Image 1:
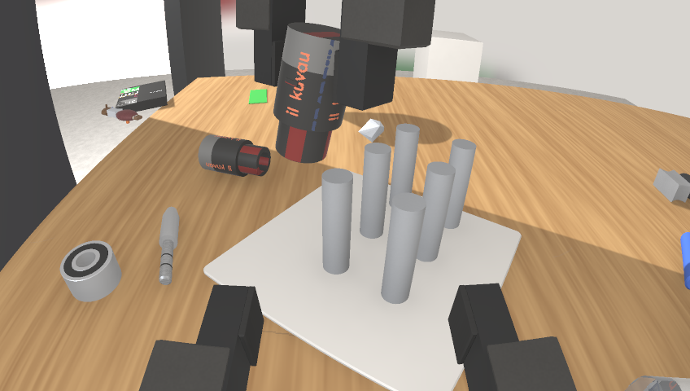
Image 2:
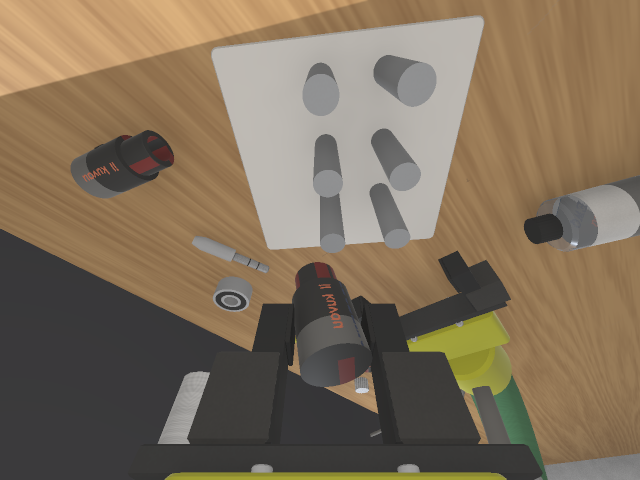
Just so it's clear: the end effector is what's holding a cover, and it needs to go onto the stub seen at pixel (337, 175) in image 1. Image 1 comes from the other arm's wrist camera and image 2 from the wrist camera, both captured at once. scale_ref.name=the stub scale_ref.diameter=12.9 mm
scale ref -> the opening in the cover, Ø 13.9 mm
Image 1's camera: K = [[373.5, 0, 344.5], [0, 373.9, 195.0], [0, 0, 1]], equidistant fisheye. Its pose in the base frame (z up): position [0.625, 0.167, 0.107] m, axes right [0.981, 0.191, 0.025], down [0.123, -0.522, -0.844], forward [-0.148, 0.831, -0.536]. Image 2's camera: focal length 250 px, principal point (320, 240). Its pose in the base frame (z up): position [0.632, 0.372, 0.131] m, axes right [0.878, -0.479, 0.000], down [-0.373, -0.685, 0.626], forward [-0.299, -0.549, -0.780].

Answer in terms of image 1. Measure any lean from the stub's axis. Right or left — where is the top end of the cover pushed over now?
It is pushed over to the right.

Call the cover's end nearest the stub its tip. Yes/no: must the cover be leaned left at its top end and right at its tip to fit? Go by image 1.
yes

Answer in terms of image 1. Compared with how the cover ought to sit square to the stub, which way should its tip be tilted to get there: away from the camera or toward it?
Toward it

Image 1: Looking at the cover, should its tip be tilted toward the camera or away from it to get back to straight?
toward

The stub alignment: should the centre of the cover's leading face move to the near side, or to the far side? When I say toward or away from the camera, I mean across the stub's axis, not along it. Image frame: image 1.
Far side

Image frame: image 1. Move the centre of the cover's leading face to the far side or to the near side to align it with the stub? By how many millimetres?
2.2 mm to the far side

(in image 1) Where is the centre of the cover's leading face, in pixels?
(301, 149)

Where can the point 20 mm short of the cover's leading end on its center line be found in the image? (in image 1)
(310, 102)

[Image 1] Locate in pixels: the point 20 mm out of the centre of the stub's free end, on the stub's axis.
(338, 130)

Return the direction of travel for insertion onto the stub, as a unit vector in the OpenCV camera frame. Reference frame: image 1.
[-0.03, 0.84, 0.54]

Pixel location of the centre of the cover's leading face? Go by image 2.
(315, 277)

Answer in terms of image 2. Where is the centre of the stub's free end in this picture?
(332, 243)

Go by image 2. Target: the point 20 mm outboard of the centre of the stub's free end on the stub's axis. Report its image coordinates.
(334, 272)

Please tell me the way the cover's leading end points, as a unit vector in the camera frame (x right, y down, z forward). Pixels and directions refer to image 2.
[-0.18, -0.54, 0.82]

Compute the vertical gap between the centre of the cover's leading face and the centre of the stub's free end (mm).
12.9

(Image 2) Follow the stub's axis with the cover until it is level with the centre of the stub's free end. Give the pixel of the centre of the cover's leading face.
(315, 260)

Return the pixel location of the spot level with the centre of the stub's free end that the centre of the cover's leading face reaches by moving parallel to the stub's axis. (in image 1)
(302, 178)

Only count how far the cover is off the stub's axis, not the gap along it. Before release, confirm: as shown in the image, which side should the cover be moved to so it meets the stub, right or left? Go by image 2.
Right

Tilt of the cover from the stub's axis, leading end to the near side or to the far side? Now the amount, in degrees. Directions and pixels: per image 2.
5.5 degrees to the far side
